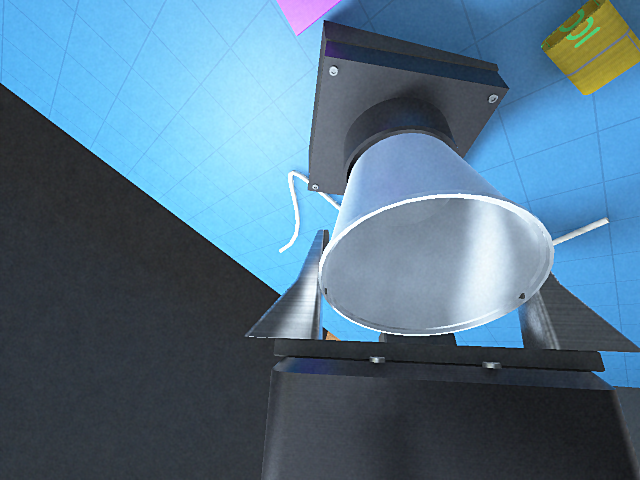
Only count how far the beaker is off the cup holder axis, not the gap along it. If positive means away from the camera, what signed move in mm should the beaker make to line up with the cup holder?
+7.2 mm

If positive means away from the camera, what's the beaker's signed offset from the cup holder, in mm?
-7.2 mm

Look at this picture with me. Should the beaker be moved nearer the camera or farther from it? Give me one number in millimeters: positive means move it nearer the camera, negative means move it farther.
-7.2 mm

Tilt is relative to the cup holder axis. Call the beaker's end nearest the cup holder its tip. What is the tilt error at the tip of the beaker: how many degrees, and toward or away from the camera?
9° away from the camera

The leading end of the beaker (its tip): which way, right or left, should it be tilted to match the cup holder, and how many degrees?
Right, 2°

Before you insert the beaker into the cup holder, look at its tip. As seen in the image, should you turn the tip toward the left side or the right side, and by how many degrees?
The right side, 2 degrees

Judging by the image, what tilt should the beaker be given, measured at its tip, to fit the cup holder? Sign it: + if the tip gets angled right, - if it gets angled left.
2°
